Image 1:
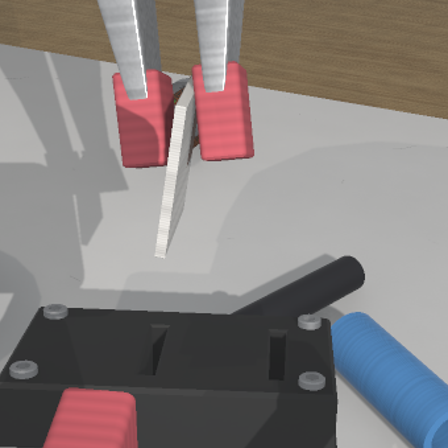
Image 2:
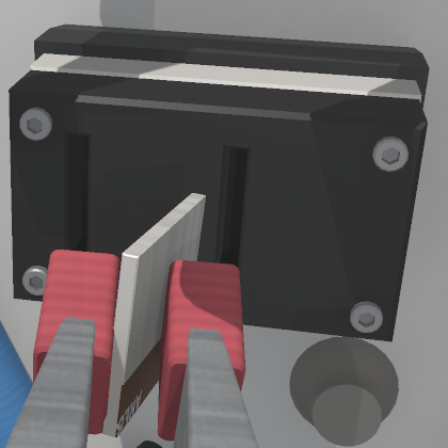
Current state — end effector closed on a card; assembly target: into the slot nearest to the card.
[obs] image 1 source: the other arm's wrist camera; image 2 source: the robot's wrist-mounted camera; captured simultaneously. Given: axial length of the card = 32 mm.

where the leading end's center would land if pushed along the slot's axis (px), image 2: (208, 199)
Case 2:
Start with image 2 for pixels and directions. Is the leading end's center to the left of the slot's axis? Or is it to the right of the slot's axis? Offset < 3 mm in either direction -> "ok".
left
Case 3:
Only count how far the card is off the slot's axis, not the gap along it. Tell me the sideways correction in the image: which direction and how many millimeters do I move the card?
Right, 4.8 mm
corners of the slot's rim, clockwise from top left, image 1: (152, 325), (167, 325), (154, 374), (137, 373)
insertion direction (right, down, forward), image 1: [-0.05, 0.90, 0.44]
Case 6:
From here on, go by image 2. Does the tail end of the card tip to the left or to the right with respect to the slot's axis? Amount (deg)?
left, 10 degrees
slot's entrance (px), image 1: (153, 348)
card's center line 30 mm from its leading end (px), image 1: (189, 96)
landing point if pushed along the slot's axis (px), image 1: (171, 355)
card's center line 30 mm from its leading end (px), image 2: (124, 342)
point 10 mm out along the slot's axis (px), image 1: (152, 308)
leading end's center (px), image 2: (189, 269)
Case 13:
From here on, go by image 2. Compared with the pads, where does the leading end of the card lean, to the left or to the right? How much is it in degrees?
right, 18 degrees
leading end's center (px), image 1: (169, 232)
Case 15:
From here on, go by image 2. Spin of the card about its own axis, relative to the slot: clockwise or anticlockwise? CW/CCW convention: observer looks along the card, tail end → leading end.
clockwise
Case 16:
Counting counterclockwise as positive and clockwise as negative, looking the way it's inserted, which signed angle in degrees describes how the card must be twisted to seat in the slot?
3°
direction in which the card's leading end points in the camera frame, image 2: [0.32, -0.24, 0.91]
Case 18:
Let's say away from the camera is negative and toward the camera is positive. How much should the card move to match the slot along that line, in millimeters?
-2.4 mm
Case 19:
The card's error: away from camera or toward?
Toward the camera.
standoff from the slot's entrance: 29.0 mm
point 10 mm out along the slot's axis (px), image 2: (226, 239)
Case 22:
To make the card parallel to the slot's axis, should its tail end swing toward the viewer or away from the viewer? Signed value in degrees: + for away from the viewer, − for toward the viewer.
6
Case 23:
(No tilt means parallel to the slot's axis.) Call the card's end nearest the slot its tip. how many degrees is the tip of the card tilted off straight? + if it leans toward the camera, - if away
-6°
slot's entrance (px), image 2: (231, 217)
